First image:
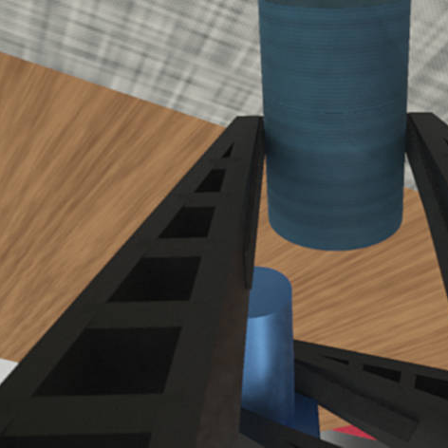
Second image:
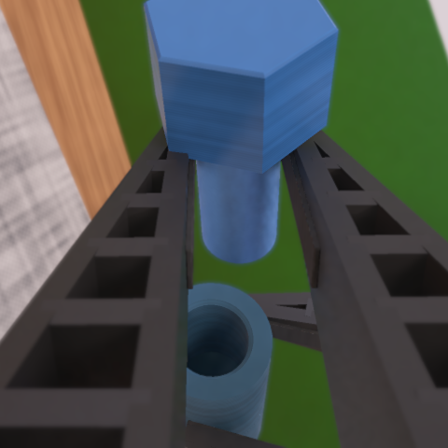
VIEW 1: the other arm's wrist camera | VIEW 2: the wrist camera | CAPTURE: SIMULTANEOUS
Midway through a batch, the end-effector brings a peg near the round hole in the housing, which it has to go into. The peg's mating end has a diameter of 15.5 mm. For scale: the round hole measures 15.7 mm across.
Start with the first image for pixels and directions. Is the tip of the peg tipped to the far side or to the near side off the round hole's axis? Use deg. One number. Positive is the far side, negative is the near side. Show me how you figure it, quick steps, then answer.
Tip at (252, 290)
30 mm back along its center line: (258, 404)
If it were straight, that would be at (259, 408)
The difference has a component of 4.1 px to the far side
At about 3.75 px/mm, that's 4.1 / 3.75 = 1.1 mm
Its back end leans asin(1.1 / 30) = 2° that way, so its tip points to the near side
Answer: -2
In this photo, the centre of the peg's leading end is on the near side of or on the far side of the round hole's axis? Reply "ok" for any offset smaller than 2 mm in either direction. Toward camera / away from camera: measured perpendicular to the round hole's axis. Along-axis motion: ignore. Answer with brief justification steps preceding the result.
The first image: tip at (252, 290), round hole at (335, 213)
The second image: tip at (239, 231), round hole at (211, 337)
Let g be the gap along the axis, d the offset away from the first image's camera, and s the offset to the right in the first image
s ≈ -16.4 mm
In the first image it looks 15.0 mm out along the axis: 0.87 g - 0.5 d - 0.04 s = 15.0
In the second image it looks 6.0 mm across the axis (right is positive): -0.95 d - 0.31 s = 6.0
Solving: g = 15.9 mm, d = -1.0 mm
Answer: ok
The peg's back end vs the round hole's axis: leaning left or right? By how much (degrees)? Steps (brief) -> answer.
Tip at (252, 290)
30 mm back along its center line: (258, 404)
If it were straight, that would be at (259, 408)
The difference has a component of 1.3 px left
At about 4.69 px/mm, that's 1.3 / 4.69 = 0.3 mm
Its back end leans asin(0.3 / 30) = 1° that way, so its tip points right
Answer: 1° left
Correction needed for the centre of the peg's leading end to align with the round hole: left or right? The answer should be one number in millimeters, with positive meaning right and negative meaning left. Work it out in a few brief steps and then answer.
Tip at (252, 290), round hole at (335, 213)
Gap along the axis ≈ 16.0 mm
Pushed straight in, it lands at (248, 219)
Its miss has a component of 87.0 px left
Scale that way ≈ 5.3 px/mm
Offset = 87.0 / 5.3 = 16.4 mm
Answer: +16.4
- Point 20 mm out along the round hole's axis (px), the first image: (335, 300)
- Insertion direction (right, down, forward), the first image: [-0.02, -0.94, -0.34]
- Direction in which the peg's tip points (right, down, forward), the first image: [-0.01, -0.93, -0.38]
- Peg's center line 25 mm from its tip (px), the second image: (237, 148)
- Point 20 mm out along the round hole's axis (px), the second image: (210, 287)
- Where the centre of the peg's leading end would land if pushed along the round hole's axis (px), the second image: (237, 272)
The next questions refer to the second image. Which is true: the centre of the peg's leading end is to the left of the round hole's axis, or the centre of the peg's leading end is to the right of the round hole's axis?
Right
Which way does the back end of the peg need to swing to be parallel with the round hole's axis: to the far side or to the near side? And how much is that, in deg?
1° to the near side
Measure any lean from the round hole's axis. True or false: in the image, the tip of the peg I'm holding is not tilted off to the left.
True
